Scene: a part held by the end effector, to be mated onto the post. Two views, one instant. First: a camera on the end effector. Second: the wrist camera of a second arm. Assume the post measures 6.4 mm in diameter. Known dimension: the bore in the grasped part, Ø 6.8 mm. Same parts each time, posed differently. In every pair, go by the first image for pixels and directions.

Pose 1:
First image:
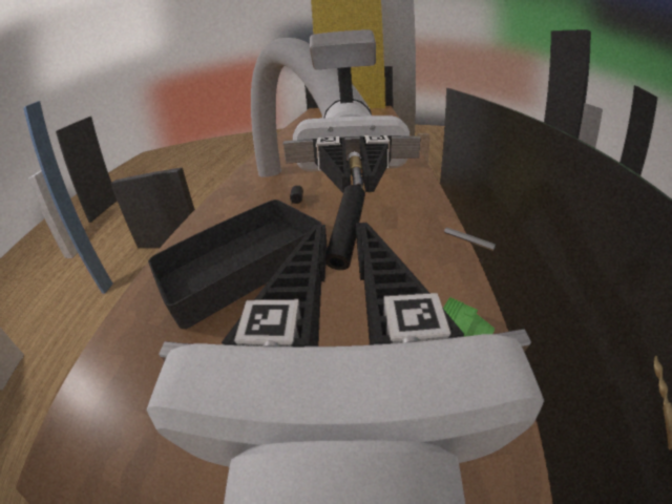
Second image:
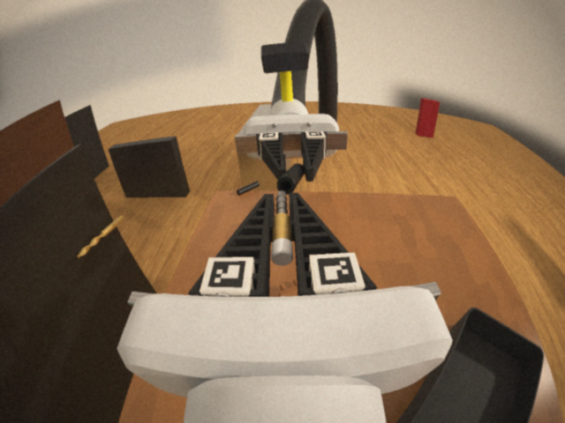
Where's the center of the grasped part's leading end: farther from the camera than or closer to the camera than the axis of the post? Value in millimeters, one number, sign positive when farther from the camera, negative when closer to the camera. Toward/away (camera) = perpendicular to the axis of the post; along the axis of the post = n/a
-1.1

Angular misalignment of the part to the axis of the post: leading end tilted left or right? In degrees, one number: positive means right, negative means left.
14

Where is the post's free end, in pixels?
(358, 187)

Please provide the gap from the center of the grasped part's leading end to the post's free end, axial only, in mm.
9.0 mm

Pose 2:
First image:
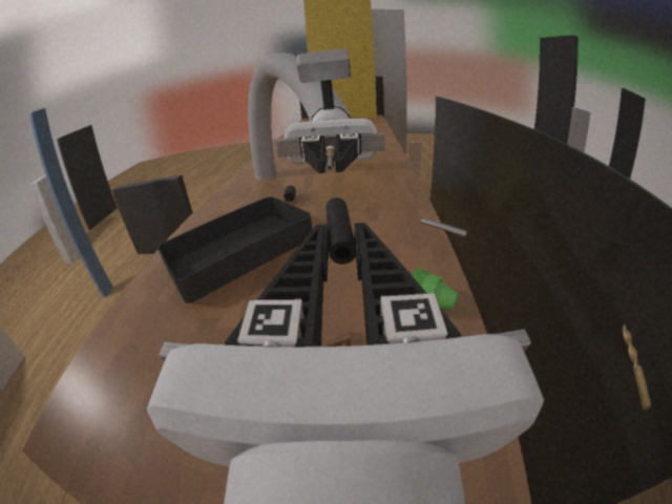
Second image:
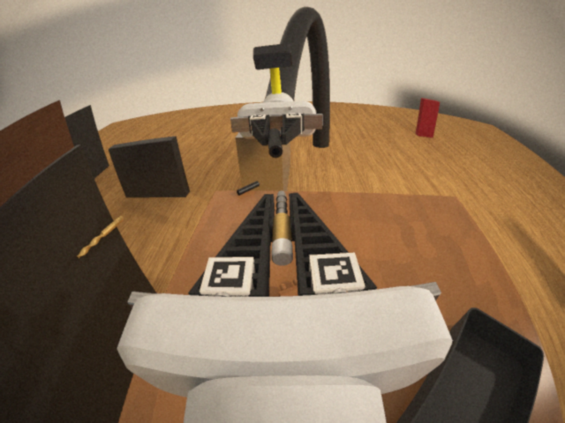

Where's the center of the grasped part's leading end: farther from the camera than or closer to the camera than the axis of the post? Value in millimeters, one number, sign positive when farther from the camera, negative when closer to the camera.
-0.5

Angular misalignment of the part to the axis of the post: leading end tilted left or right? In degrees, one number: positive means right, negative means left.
-3

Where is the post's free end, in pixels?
(329, 167)

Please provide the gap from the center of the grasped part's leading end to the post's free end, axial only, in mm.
69.2 mm

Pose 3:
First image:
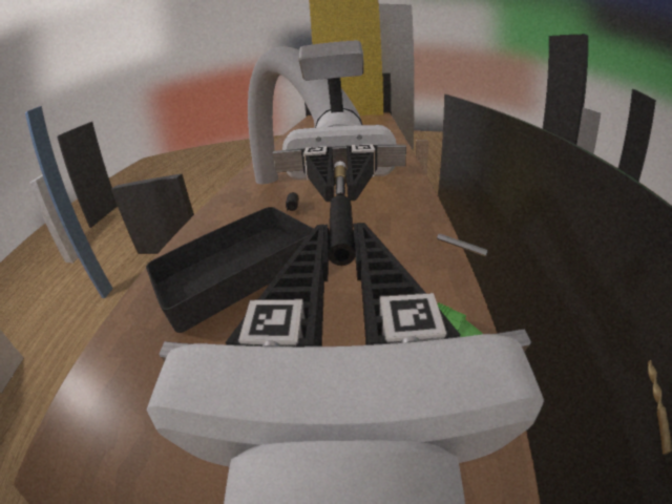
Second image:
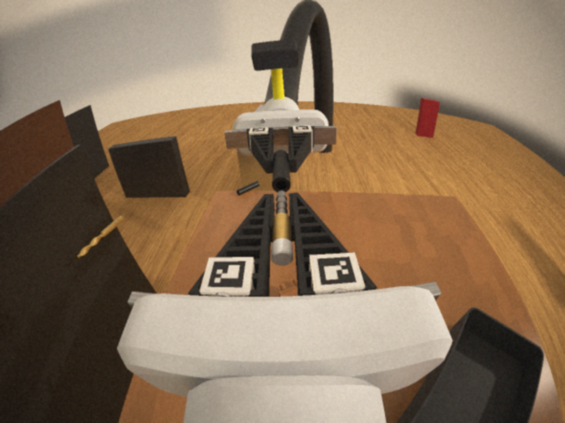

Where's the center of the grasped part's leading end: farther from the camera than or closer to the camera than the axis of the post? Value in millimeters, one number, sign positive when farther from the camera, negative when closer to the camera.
0.0

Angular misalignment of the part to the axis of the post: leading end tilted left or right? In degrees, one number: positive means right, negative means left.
0

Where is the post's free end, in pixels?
(340, 196)

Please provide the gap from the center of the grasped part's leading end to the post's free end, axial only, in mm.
10.9 mm
